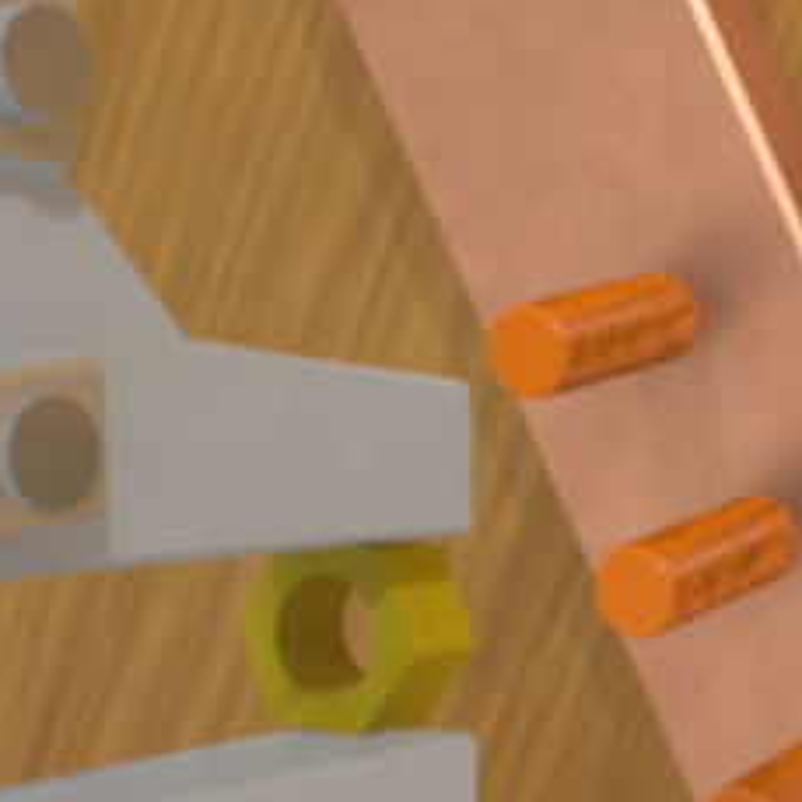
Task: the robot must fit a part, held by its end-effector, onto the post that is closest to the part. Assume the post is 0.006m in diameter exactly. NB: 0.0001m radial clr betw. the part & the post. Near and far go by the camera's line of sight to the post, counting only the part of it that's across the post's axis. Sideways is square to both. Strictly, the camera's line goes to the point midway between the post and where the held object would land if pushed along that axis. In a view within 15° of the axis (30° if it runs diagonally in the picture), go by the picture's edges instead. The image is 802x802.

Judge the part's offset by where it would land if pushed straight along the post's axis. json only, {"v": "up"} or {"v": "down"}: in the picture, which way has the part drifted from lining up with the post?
{"v": "up"}

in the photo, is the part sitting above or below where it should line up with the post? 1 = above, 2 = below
1

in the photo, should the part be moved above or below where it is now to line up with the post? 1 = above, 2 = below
2

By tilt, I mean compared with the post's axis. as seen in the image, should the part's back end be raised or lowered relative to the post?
it should be lowered.

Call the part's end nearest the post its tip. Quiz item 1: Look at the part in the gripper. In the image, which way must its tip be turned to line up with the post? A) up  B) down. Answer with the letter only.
A

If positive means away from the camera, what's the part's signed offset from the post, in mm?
-1.6 mm

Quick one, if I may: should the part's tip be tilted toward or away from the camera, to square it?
Toward

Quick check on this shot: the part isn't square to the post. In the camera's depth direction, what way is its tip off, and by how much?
Away from the camera, 5°

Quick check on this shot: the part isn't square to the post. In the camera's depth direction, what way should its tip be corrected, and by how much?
Toward the camera, 5°
